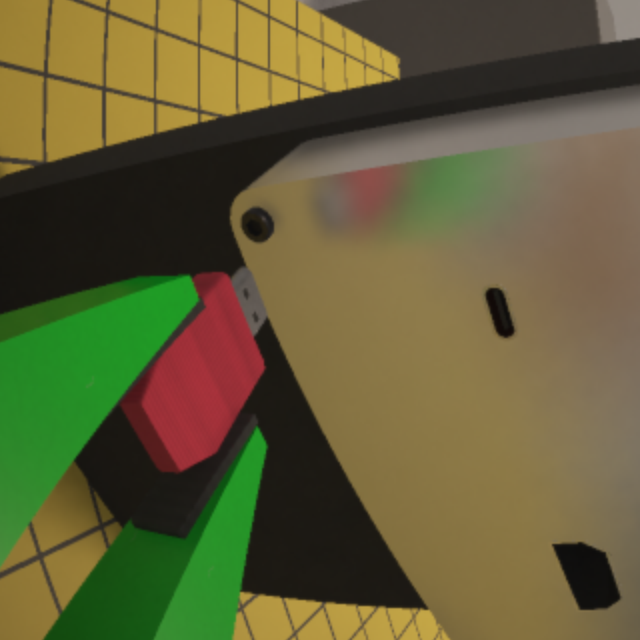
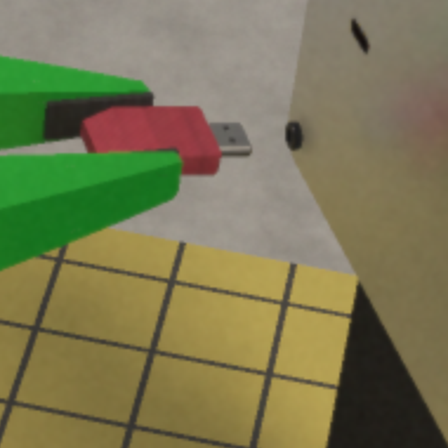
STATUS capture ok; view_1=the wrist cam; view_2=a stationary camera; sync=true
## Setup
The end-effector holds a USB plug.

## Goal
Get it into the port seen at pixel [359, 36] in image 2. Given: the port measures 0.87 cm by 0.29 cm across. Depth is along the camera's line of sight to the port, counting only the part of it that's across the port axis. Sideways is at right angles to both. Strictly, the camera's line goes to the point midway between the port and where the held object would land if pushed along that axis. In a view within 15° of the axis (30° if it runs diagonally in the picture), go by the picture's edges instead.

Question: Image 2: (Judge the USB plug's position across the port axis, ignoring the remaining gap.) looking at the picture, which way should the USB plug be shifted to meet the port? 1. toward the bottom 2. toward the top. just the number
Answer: 2
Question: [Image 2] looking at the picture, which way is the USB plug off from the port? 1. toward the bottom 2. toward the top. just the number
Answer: 1
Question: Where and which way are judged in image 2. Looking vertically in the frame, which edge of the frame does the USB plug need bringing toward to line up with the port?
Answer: The top edge
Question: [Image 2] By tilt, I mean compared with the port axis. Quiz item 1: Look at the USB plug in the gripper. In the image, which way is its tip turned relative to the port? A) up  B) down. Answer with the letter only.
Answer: B
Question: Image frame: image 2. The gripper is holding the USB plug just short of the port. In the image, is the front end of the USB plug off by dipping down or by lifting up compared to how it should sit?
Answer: down
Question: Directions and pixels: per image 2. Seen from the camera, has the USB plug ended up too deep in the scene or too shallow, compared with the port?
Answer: Too deep
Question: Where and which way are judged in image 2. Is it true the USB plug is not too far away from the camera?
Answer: No
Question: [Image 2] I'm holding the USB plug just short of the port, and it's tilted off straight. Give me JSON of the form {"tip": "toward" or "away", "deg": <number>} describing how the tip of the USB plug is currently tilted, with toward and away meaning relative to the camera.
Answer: {"tip": "away", "deg": 3}
